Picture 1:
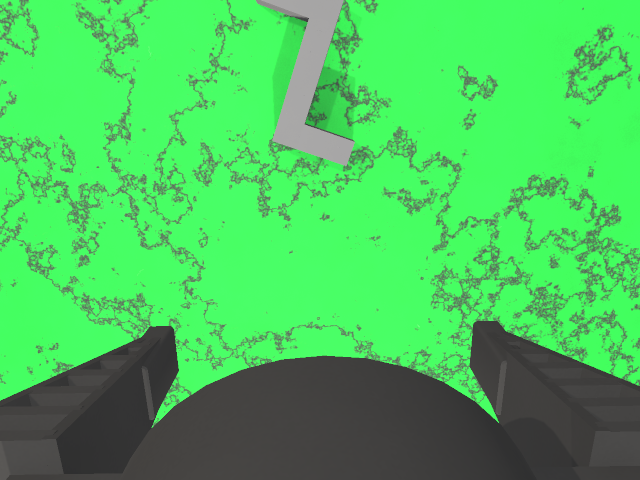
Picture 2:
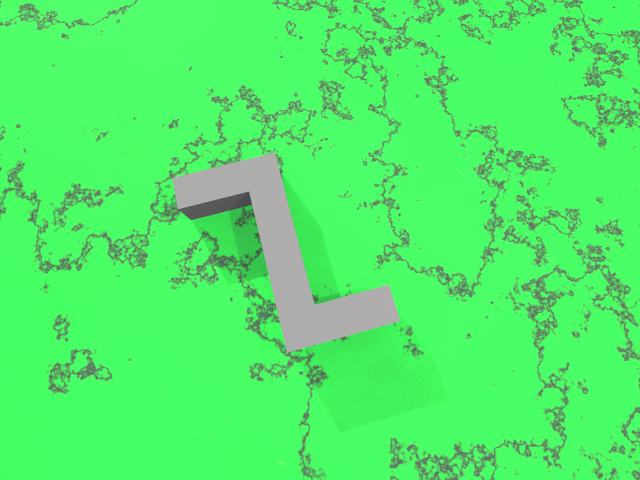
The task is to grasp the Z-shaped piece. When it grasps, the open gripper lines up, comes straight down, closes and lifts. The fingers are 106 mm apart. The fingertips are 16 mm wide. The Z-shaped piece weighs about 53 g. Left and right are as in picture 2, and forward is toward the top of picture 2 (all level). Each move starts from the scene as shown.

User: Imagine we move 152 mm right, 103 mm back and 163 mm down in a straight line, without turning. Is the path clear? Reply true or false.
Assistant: true

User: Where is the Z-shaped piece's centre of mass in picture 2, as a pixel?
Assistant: (282, 249)

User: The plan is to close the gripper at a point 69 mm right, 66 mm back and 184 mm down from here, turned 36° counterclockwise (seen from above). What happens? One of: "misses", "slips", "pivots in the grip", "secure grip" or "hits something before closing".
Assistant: secure grip

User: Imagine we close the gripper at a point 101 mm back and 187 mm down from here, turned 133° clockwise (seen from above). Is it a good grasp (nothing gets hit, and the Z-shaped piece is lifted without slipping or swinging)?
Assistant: No.

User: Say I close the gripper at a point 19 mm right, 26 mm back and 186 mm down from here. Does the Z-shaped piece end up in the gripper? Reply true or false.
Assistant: false

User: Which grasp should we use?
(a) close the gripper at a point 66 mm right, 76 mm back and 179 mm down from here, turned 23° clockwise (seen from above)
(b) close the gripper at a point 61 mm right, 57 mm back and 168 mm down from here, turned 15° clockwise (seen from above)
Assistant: (a)

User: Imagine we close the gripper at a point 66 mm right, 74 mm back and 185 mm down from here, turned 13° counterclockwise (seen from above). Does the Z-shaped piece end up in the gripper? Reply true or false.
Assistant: true

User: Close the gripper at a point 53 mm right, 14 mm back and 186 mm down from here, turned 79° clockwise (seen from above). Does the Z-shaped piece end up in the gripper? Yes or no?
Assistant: No
